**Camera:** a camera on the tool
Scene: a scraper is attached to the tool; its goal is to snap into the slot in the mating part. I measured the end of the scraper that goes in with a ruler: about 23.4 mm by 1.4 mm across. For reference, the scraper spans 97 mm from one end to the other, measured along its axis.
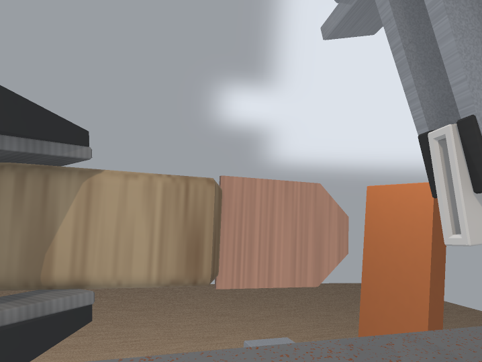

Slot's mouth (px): (446, 186)
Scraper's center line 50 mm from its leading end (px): (123, 228)
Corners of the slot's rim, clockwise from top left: (435, 140), (443, 137), (458, 234), (450, 235)
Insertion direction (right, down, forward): [0.97, -0.07, 0.22]
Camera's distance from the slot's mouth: 10.5 cm
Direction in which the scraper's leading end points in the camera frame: [0.95, 0.06, 0.32]
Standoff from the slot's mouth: 29.4 mm
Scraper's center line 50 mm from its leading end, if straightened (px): (125, 259)
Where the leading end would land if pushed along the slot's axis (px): (452, 223)
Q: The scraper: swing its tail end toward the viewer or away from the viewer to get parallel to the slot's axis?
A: Away
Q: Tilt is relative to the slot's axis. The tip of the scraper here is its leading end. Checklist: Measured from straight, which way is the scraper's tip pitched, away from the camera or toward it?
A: The tip is pitched 6.3° away from the camera.
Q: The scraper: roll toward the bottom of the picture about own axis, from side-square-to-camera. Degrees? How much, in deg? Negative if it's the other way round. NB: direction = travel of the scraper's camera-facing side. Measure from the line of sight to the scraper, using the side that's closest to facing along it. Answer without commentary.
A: +1.6
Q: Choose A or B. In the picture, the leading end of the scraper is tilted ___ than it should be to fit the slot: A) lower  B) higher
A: A
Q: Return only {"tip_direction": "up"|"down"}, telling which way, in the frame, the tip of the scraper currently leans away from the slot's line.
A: {"tip_direction": "down"}
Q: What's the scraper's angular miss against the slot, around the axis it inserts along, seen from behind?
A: 3.2 degrees clockwise
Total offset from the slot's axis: 9.6 mm
